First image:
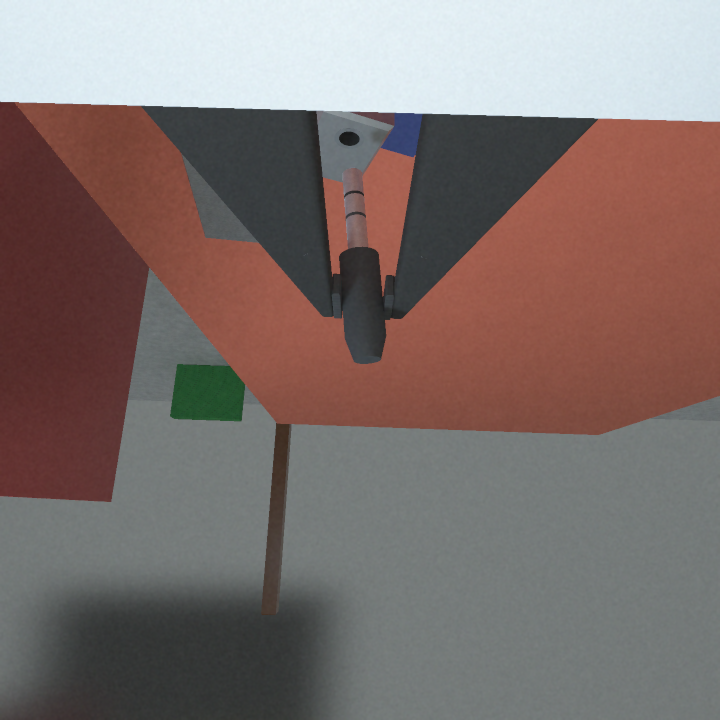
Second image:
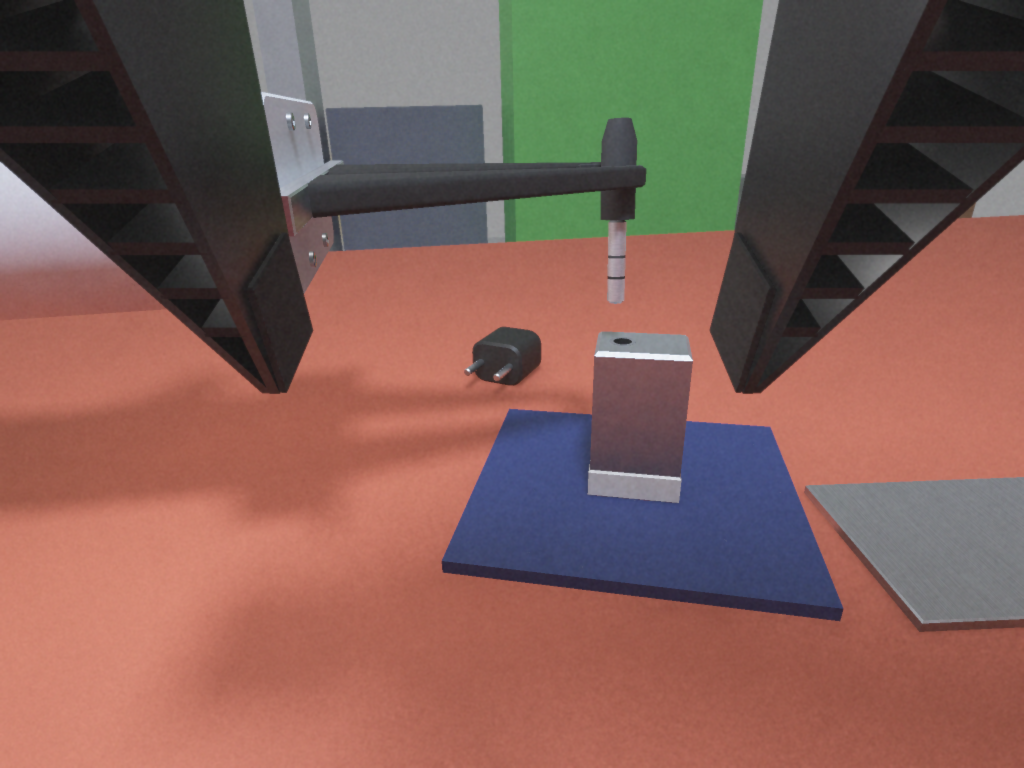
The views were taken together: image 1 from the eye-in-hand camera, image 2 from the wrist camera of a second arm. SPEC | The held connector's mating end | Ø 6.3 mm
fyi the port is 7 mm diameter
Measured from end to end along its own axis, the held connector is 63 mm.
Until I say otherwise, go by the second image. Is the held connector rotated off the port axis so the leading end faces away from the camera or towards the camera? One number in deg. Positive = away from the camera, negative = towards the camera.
-6
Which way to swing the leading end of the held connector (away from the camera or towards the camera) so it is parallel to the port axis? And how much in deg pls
away, 6°
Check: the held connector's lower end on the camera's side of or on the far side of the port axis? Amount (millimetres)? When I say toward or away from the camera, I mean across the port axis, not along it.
0 mm
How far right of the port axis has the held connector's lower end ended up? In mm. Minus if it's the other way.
-3
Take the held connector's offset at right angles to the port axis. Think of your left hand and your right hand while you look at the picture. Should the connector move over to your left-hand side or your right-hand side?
It should move over to the right-hand side.
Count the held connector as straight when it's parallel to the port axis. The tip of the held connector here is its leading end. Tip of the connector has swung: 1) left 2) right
2
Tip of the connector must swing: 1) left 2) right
1
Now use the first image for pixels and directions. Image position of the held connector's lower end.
[352, 171]
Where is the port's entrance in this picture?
[349, 138]
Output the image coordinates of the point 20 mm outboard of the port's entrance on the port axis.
[346, 190]
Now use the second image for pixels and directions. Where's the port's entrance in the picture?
[622, 341]
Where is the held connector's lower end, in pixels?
[615, 302]
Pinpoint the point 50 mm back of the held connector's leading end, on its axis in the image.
[618, 159]
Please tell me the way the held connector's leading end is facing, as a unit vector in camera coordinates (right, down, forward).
[0.03, 0.95, 0.31]
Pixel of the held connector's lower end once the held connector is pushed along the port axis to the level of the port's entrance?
[613, 340]
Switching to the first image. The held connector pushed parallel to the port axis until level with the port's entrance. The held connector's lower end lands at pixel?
[353, 132]
